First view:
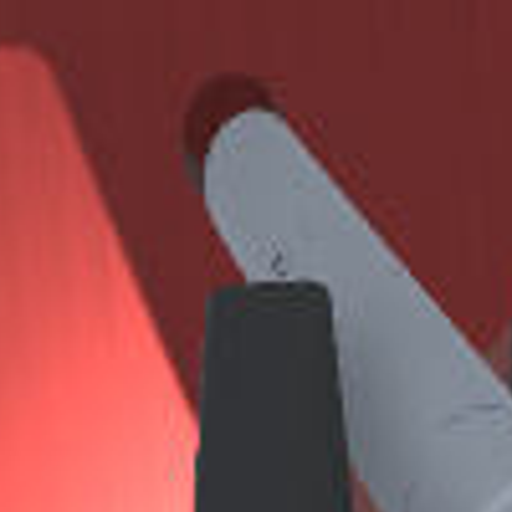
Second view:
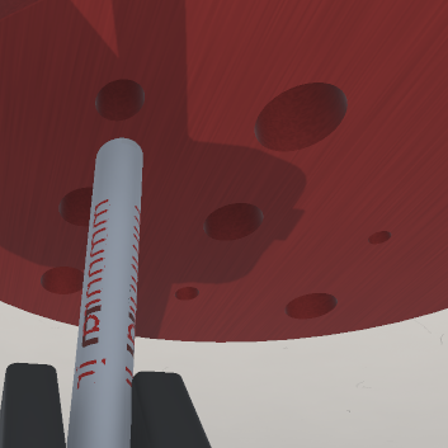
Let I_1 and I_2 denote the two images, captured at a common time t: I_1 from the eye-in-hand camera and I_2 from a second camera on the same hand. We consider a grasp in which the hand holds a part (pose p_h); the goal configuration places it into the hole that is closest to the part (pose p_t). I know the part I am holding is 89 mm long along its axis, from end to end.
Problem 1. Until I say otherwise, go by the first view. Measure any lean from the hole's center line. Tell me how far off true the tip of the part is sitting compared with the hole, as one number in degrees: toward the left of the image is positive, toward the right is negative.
6°
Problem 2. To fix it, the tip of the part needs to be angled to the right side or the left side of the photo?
It needs to be angled to the right side.
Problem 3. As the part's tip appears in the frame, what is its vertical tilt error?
Tip tilted up
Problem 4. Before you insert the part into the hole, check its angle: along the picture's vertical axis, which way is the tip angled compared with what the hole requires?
Up
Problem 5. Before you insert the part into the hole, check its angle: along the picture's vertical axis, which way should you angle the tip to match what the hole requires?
Down
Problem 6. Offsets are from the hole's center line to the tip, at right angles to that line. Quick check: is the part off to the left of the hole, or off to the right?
It's off to the right.
